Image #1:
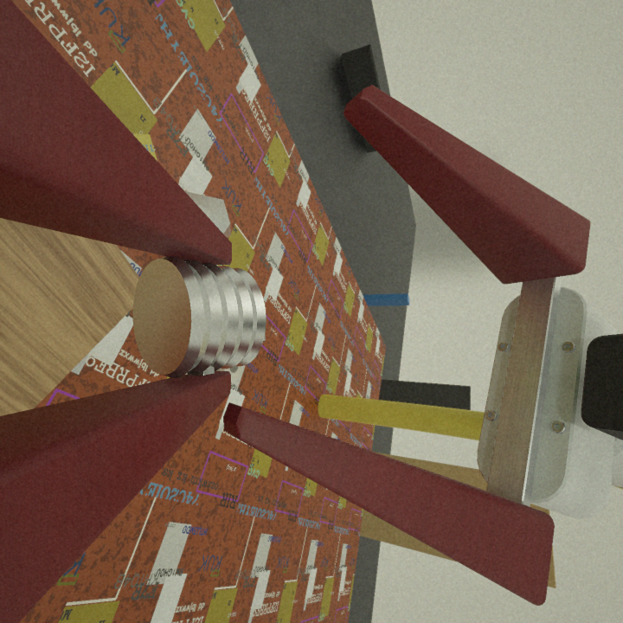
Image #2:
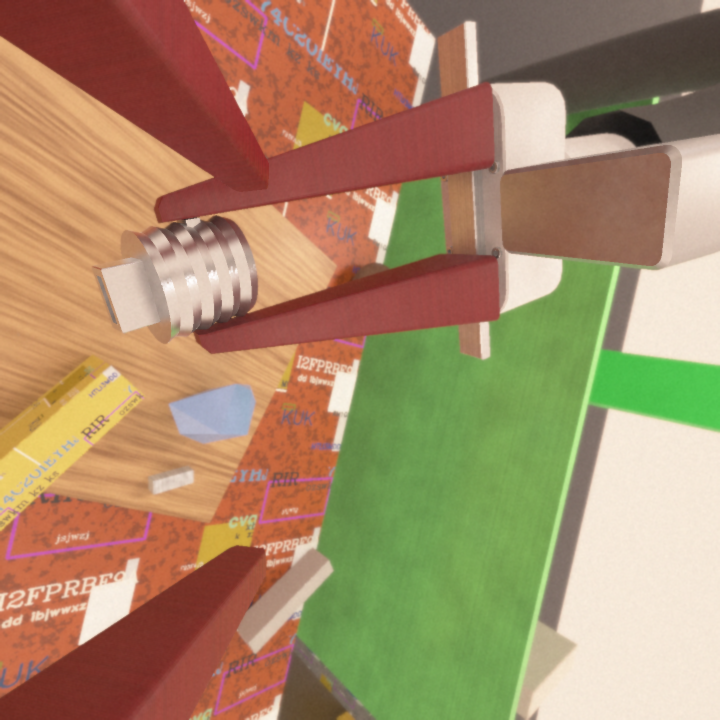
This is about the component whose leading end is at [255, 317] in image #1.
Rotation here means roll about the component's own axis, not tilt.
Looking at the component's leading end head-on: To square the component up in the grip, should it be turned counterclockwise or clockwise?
Counterclockwise

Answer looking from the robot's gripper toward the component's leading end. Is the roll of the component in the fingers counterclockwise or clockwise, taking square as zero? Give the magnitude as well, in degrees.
7 degrees counterclockwise

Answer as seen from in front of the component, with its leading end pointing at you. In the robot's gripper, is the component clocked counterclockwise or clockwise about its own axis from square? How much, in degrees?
7 degrees clockwise

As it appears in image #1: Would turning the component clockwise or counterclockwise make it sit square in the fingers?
Clockwise
